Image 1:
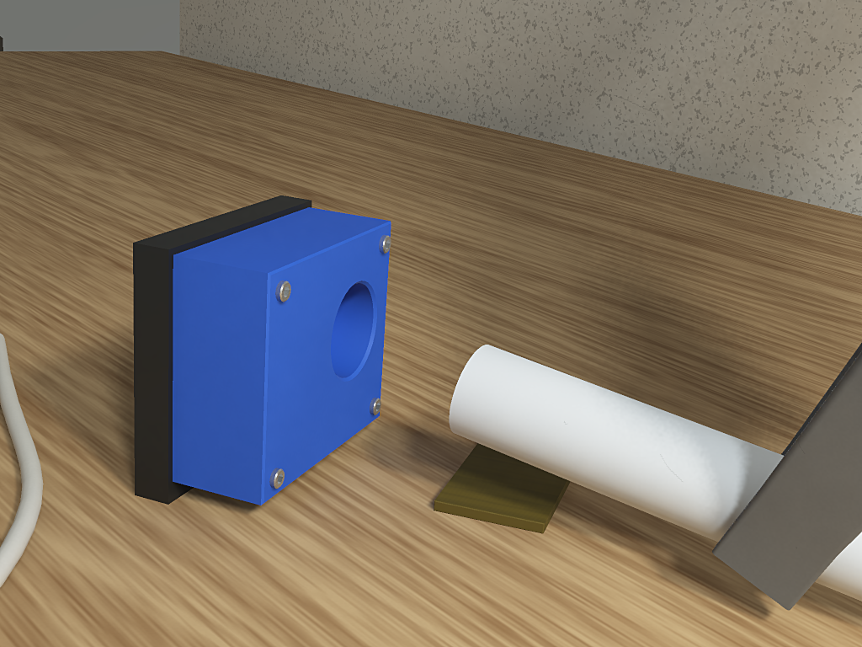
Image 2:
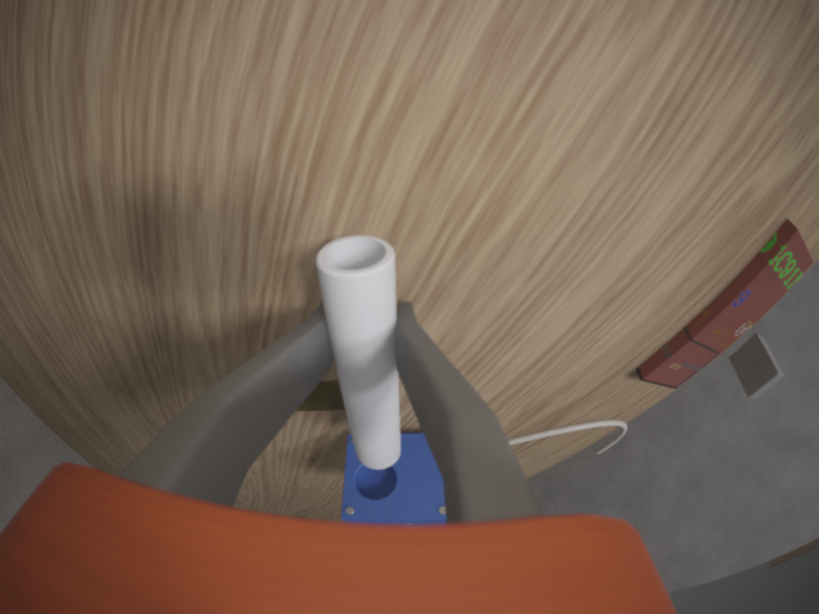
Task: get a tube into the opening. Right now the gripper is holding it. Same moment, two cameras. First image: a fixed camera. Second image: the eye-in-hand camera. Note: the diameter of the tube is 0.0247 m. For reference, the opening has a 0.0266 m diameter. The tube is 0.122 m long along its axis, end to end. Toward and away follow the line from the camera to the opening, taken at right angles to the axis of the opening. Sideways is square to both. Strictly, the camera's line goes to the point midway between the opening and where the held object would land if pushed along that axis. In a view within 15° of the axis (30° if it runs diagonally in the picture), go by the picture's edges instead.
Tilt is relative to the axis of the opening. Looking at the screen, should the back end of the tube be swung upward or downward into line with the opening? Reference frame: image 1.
upward

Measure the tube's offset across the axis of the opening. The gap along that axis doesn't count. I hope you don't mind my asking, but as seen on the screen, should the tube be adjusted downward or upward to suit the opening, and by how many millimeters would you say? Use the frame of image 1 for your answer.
Upward, 8.7 mm

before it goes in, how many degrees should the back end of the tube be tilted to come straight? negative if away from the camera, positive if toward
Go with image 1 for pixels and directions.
-1.7°

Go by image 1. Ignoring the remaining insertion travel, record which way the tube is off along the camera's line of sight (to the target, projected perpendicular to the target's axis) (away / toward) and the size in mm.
Toward, 5.0 mm

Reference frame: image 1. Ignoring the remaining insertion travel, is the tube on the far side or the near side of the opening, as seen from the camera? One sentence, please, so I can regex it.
It is on the near side.

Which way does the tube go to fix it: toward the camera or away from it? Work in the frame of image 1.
Away from the camera, 5.0 mm.
